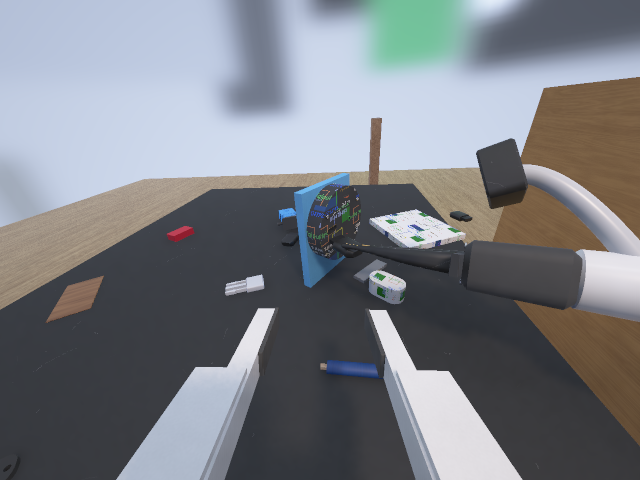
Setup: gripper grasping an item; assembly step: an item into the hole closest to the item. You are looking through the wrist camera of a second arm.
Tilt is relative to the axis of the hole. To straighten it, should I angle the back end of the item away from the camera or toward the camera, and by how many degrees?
Away from the camera, 14 degrees
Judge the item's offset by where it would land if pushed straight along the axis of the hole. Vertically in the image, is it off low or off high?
Low
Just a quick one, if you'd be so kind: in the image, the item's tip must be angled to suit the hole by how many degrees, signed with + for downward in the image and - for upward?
+11°
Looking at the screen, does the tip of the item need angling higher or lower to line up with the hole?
Lower
